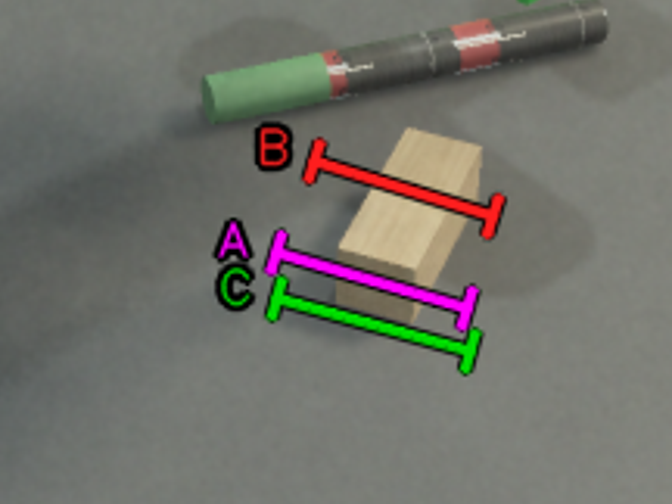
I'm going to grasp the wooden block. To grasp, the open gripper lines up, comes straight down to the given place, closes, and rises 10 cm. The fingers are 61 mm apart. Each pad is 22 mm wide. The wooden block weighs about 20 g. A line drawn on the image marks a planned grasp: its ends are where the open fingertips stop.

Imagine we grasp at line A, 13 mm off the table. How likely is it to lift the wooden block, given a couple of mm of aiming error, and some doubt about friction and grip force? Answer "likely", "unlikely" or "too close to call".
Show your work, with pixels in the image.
Open fingertips: [276, 252] and [467, 308]
Way in: clear.
The fingers overlap it by 10 mm from their tips.
Width at the pads: 24 mm
Once gripped, the pads press on it head-on.
Weight: about 20 g
Center of mass: [409, 223], 27 mm horizontally from the middle of where it's gripped
The pads can hold that.
Answer: likely
